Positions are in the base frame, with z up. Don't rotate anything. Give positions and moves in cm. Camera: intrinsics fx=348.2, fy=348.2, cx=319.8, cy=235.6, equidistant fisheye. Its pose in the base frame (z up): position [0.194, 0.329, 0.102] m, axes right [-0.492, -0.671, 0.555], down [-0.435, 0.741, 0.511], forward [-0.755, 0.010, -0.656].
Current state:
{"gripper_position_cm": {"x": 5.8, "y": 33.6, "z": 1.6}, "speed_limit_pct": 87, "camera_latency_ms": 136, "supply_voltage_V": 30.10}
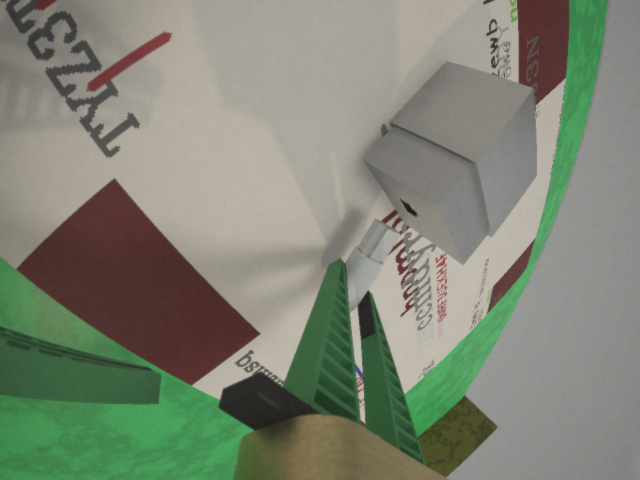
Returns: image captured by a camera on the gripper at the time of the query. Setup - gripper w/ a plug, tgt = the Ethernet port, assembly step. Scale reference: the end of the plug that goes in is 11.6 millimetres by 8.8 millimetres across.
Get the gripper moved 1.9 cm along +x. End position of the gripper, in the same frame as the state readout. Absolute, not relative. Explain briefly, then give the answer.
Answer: Now at {"x": 5.8, "y": 33.6, "z": 1.6}
Move by {"x": 1.9, "y": 0.0, "z": 0.0}
x: 5.8 + 1.9 = 7.7
y: 33.6 + 0.0 = 33.6
z: 1.6 + 0.0 = 1.6
So: {"x": 7.7, "y": 33.6, "z": 1.6}
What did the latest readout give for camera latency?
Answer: 136 ms
